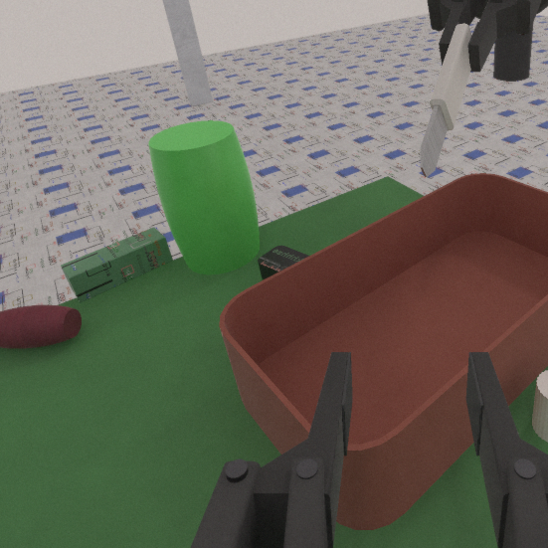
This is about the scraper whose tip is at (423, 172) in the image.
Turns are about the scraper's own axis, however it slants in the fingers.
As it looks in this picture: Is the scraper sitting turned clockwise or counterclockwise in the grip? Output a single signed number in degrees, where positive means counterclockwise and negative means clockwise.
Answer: 8.7

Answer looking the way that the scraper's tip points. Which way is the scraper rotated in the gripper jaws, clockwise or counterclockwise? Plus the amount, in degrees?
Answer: Clockwise, 8.7°

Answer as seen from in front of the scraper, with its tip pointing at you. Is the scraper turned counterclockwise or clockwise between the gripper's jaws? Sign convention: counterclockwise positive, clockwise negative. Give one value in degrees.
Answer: 8.7

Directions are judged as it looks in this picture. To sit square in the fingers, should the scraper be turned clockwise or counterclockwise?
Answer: Clockwise
